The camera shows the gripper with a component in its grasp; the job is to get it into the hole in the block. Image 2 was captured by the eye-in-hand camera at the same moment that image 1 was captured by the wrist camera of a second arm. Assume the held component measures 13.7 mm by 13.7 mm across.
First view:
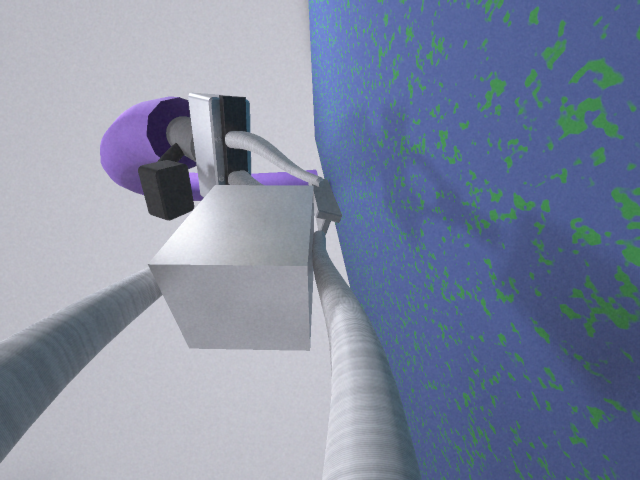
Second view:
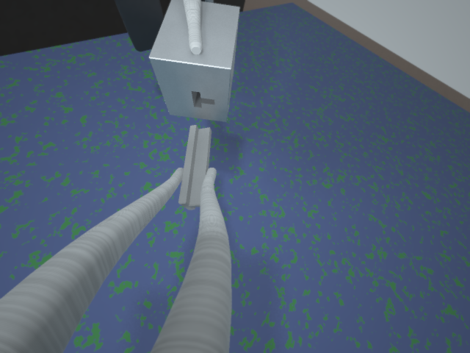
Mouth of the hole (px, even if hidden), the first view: (276, 232)
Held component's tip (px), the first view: (326, 224)
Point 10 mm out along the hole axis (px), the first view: (279, 221)
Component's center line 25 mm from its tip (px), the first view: (321, 205)
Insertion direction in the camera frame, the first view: [-0.02, 0.56, -0.83]
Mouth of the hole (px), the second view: (203, 100)
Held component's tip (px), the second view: (202, 129)
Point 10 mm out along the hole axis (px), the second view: (201, 113)
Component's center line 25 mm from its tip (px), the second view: (199, 157)
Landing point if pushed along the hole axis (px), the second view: (203, 124)
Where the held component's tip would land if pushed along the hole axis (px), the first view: (326, 229)

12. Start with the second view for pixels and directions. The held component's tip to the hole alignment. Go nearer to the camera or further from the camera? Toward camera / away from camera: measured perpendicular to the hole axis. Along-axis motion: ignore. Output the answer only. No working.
Nearer

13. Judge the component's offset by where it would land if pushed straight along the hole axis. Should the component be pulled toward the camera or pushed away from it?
pulled

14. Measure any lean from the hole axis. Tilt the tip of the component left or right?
Right

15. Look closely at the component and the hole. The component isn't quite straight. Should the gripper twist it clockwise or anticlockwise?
clockwise

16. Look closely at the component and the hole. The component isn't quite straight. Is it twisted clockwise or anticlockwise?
anticlockwise

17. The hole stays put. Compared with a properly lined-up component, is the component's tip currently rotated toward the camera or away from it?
The tip is rotated 7° away from the camera.
